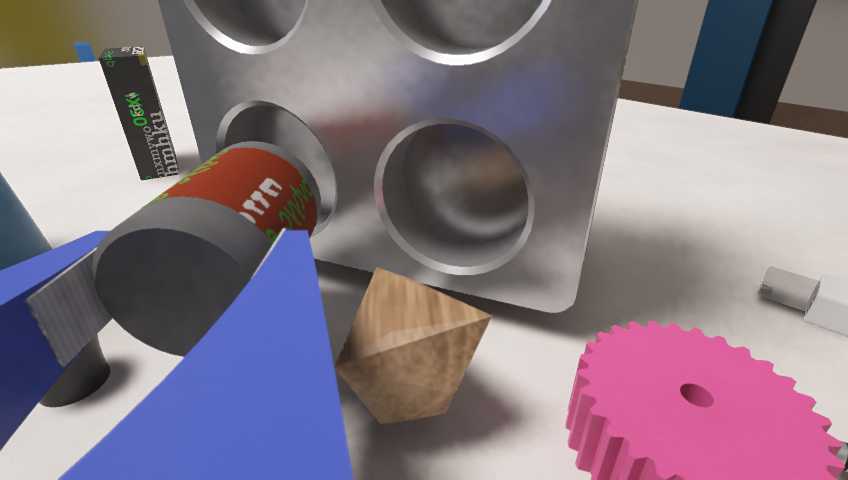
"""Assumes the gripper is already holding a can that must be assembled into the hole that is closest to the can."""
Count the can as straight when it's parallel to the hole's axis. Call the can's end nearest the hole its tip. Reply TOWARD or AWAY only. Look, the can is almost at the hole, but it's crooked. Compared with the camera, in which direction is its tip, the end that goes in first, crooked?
AWAY
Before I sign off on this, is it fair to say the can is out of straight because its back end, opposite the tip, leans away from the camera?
No
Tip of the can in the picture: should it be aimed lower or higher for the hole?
lower
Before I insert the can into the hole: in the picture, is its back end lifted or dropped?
Dropped
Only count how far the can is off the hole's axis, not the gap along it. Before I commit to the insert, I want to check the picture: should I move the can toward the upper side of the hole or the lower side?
Move it toward the upper side in the picture.
